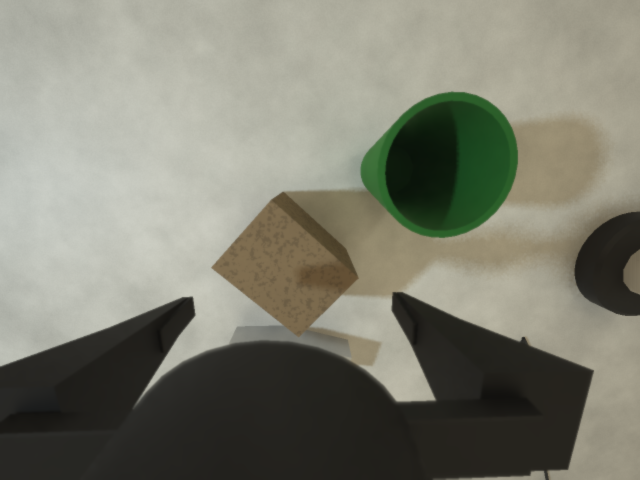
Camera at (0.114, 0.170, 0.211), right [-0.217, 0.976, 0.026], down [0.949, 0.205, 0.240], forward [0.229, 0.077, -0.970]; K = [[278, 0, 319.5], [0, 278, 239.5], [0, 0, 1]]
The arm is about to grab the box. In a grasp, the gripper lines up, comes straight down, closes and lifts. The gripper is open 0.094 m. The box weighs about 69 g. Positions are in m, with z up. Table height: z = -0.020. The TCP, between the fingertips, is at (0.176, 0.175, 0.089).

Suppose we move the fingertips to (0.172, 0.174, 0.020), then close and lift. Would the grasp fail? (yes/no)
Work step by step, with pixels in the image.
Open fingertips: (234, 254) and (366, 251)
Their height above the table: 0.040 m
Way in: a finger hits the box at (219, 260).
Answer: yes
